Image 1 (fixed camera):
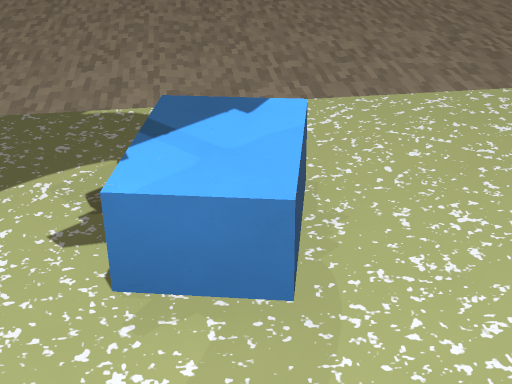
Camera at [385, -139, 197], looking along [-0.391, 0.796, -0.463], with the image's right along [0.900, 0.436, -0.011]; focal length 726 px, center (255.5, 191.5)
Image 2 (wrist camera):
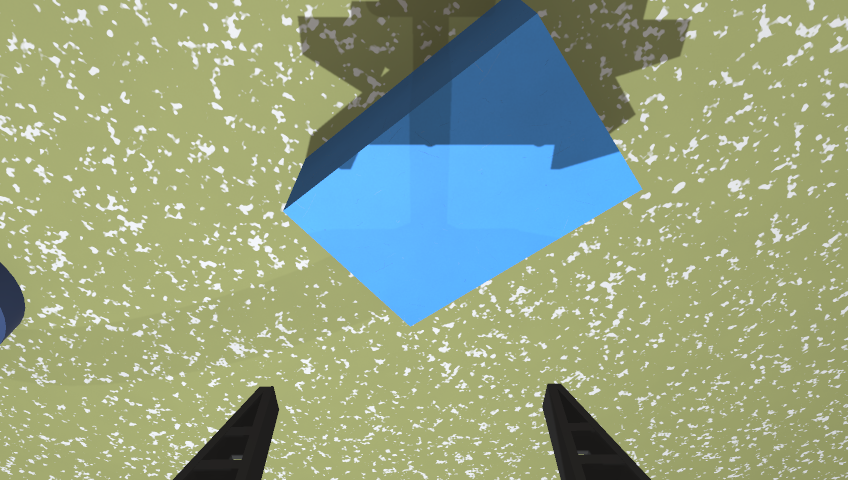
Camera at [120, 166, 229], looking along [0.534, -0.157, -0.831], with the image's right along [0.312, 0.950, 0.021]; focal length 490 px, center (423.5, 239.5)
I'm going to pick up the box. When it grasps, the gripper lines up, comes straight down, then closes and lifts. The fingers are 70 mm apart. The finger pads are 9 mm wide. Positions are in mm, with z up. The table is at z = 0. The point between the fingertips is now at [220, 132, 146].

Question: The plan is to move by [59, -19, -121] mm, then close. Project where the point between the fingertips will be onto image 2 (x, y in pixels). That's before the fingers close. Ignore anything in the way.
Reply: [414, 287]

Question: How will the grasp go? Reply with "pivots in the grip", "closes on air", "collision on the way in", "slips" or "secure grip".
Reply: slips
